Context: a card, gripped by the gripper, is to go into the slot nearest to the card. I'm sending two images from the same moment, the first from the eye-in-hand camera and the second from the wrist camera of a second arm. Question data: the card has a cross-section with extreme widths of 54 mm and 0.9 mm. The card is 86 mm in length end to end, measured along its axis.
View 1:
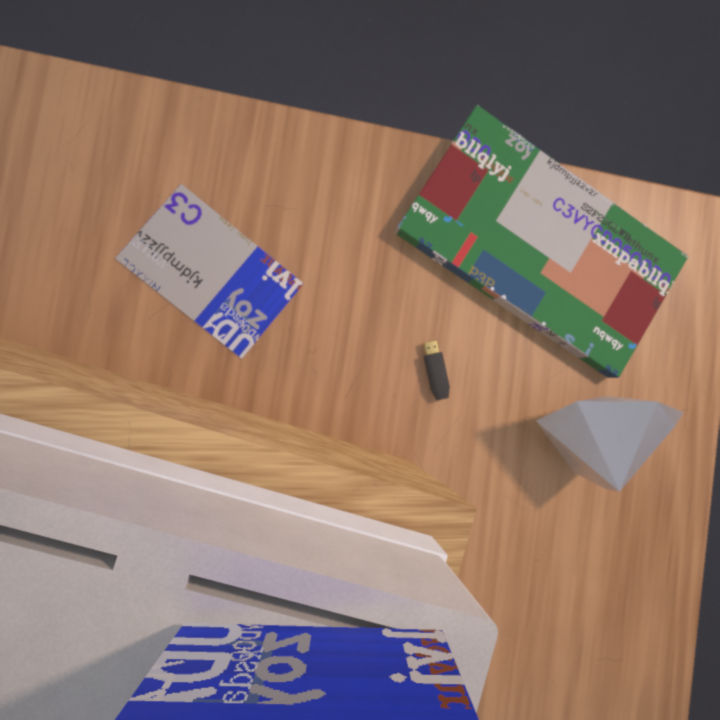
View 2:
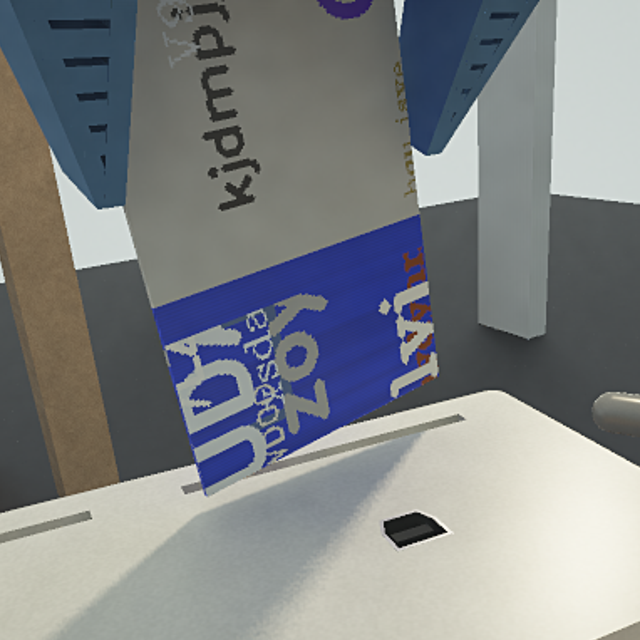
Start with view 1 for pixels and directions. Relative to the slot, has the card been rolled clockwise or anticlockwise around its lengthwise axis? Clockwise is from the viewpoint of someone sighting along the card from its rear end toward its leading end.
anticlockwise
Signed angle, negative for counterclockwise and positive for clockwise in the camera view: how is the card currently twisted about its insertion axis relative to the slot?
-15°
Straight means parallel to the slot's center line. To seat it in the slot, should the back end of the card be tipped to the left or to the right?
right
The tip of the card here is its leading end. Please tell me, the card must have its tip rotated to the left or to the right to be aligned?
To the left.
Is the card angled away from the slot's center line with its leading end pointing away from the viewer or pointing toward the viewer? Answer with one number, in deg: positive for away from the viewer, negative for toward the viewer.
2
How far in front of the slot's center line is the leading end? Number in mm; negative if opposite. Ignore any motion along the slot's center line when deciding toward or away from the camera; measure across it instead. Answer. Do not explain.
-0.8
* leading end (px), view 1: (314, 628)
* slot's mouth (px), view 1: (313, 614)
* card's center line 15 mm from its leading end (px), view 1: (308, 666)
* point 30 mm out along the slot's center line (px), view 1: (318, 702)
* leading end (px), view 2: (333, 430)
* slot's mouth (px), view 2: (332, 451)
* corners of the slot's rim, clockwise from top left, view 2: (180, 486), (458, 414), (467, 419), (184, 494)
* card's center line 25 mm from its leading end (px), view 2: (308, 300)
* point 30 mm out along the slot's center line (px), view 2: (319, 293)
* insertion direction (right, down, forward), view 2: [0.06, 0.92, 0.39]
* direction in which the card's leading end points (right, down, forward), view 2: [0.15, 0.89, 0.43]
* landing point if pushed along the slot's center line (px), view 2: (335, 452)
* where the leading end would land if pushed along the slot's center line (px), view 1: (313, 618)
